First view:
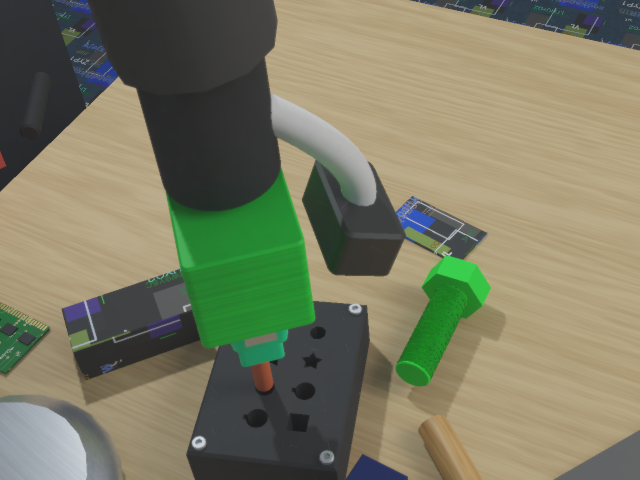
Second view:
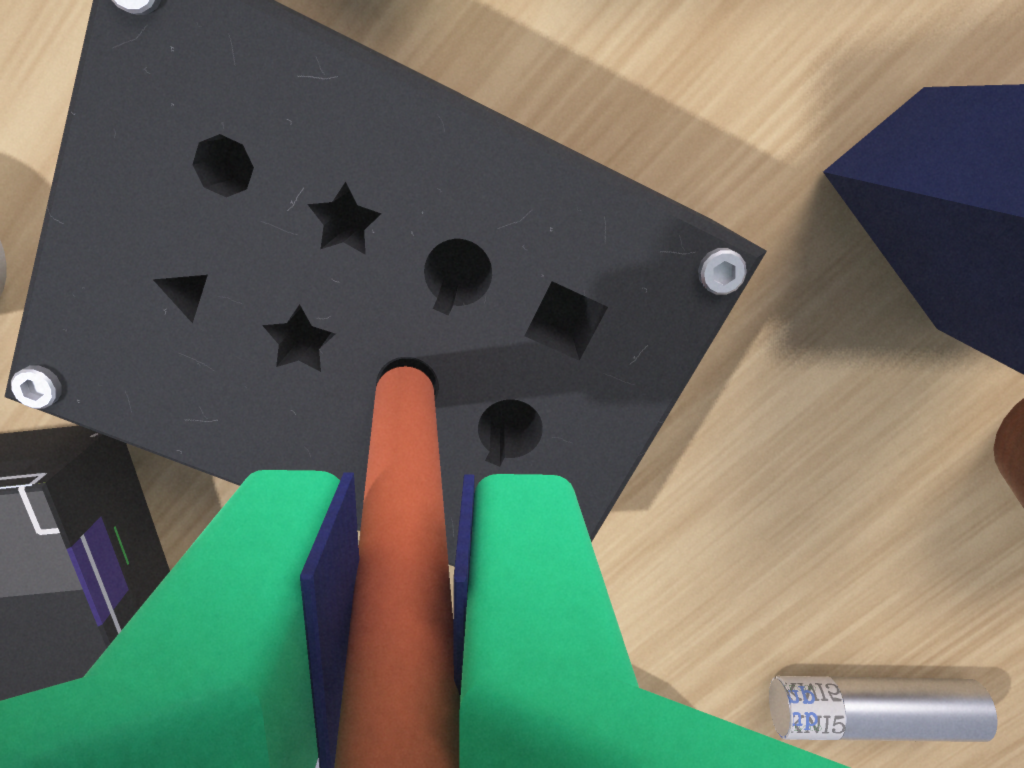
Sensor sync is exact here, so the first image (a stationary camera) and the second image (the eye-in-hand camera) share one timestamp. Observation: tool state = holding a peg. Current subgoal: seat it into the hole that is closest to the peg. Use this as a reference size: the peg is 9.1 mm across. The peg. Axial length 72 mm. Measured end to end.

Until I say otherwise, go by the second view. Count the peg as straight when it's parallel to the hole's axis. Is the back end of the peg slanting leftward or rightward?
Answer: It slants rightward.
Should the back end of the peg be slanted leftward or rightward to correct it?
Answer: It should be slanted leftward.
